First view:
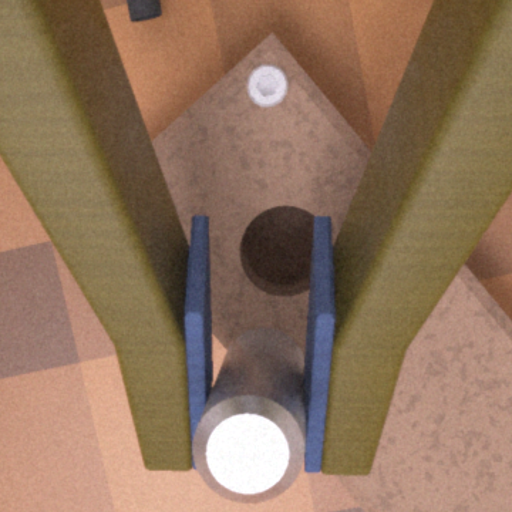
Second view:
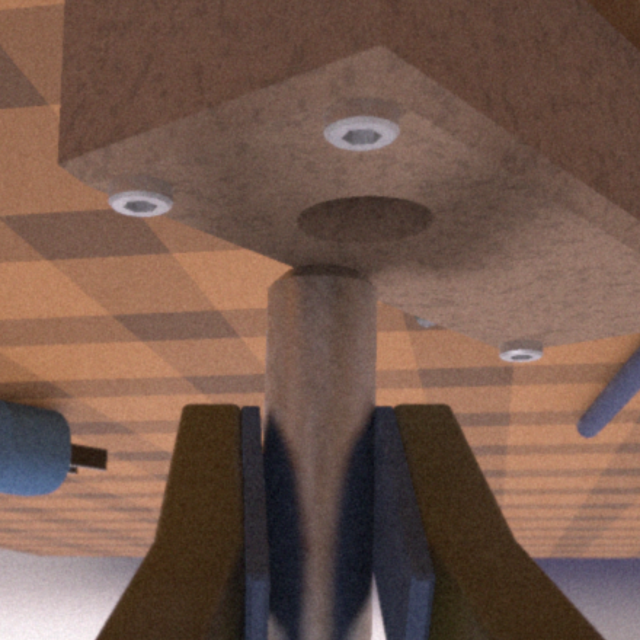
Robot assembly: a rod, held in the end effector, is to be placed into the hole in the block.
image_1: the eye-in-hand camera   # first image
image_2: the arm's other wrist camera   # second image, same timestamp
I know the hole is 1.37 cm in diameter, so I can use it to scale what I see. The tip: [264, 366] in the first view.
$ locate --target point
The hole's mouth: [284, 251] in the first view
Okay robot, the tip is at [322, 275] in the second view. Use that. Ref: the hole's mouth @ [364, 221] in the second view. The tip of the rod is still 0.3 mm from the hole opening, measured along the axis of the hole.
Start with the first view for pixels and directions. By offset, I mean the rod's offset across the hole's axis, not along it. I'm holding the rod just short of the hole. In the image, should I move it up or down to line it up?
up
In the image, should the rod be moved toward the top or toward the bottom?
Top
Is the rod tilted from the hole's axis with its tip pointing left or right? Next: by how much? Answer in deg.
Right, 1°
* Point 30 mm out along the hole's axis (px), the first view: [285, 268]
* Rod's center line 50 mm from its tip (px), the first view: [248, 446]
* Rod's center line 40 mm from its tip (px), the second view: [314, 632]
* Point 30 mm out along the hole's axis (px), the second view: [366, 522]
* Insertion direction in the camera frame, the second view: [0.02, -0.98, 0.17]
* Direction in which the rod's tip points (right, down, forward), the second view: [0.04, -0.99, 0.16]
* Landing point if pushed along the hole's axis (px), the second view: [322, 273]
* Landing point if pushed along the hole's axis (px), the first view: [264, 365]
